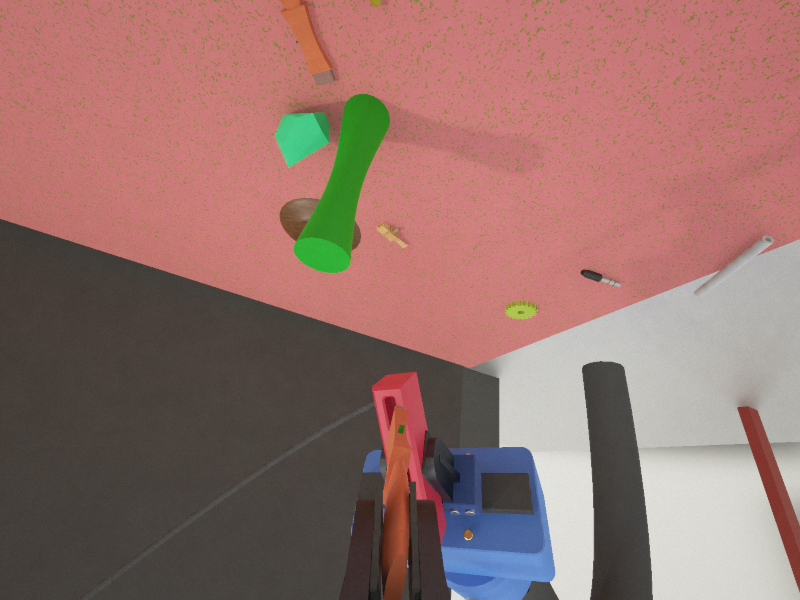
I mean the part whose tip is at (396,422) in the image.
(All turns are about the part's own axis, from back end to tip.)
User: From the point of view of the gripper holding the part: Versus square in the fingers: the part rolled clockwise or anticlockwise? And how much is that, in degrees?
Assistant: 12° clockwise
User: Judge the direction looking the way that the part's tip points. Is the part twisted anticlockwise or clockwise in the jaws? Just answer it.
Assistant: clockwise
